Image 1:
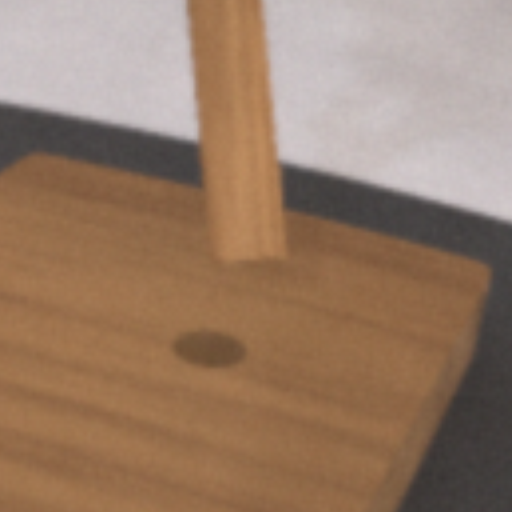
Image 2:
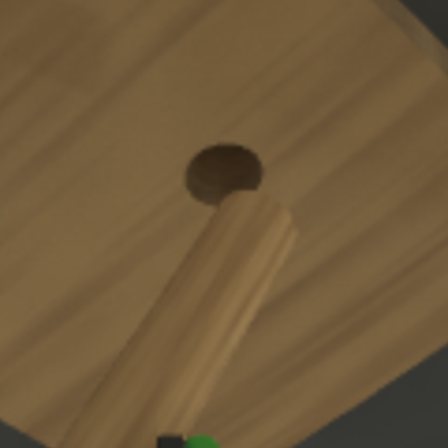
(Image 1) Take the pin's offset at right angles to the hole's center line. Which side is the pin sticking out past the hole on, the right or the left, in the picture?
right
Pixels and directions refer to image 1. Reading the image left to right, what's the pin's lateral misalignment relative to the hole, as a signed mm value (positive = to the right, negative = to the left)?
+3.6 mm
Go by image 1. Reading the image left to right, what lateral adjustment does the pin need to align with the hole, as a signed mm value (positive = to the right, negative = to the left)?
-3.6 mm
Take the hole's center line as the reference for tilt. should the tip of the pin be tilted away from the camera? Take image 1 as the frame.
yes
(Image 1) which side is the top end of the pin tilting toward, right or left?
left
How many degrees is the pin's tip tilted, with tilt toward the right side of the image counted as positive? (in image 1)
11°
